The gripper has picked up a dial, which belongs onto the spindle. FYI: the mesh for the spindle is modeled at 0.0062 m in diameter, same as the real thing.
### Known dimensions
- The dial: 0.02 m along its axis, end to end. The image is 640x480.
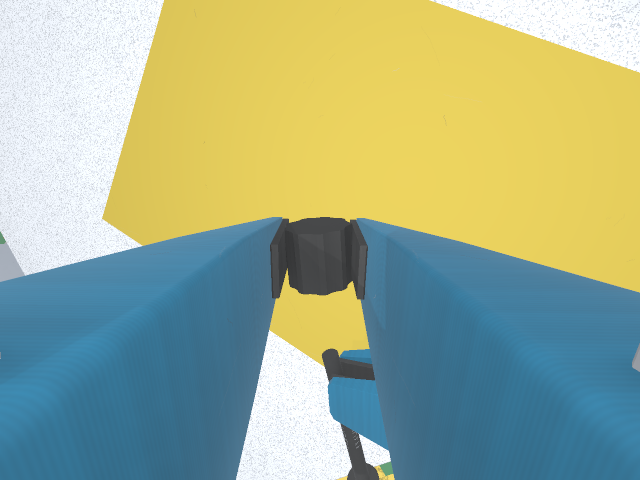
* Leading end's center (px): (321, 280)
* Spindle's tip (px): (329, 354)
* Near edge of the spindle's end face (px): (331, 359)
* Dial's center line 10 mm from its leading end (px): (319, 253)
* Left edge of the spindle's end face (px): (321, 356)
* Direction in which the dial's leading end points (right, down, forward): [0.07, 0.95, 0.30]

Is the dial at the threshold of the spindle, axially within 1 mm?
No
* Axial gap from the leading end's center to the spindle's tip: 29 mm
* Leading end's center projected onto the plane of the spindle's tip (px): (338, 350)

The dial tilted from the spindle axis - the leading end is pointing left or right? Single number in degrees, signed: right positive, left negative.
-8.9

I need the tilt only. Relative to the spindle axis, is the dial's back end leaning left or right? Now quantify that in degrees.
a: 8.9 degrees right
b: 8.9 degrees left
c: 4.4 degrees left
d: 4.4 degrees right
a
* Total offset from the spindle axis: 4 mm
